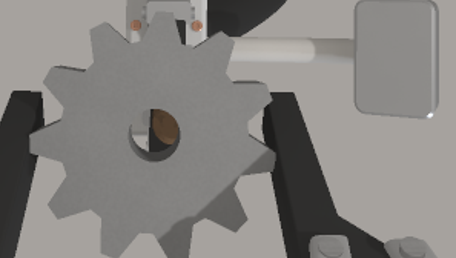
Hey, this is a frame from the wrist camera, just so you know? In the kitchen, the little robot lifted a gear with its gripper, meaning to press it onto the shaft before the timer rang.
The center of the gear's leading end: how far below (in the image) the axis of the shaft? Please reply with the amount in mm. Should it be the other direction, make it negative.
0
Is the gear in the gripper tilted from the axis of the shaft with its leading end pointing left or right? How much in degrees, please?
0°
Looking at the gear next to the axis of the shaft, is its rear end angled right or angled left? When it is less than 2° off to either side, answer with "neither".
neither
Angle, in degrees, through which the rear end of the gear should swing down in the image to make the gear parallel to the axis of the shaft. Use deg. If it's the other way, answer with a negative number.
5
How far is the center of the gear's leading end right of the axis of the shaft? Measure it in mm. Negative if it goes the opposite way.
-5
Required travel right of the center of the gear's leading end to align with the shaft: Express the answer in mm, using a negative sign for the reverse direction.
5
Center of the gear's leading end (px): [154, 127]
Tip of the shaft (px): [173, 125]
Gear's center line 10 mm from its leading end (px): [154, 132]
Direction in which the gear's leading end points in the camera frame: [-0.03, 0.13, 0.99]
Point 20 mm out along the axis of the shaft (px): [175, 143]
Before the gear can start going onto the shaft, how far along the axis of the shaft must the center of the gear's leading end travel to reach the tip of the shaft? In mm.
Hard to tell from nearly end-on: about 0 to 15 mm. A look from the side would settle it.
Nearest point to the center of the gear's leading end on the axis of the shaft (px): [173, 127]
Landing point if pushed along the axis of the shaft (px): [154, 125]
